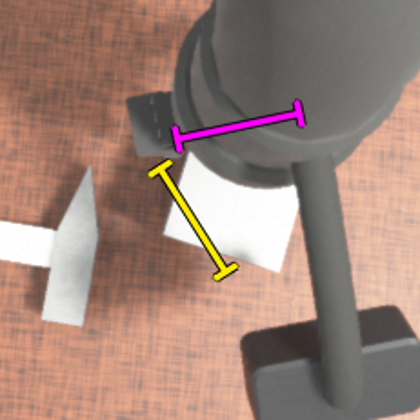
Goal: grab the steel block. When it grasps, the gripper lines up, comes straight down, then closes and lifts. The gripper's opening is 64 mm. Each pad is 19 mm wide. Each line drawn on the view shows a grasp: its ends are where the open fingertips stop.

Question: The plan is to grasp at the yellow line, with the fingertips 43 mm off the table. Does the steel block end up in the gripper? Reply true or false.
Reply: false
